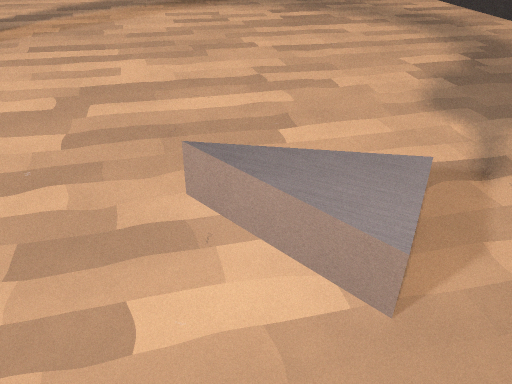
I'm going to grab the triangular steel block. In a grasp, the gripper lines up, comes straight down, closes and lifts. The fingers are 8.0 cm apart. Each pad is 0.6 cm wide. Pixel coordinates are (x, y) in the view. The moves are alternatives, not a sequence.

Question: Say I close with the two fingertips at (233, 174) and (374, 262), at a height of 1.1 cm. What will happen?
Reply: A finger hits the triangular steel block on the way in.

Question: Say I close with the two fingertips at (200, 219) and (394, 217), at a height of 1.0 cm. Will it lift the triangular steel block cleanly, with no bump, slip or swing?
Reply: No.

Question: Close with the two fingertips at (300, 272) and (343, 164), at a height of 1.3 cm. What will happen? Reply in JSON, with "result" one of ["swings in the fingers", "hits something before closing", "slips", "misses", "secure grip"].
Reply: {"result": "secure grip"}
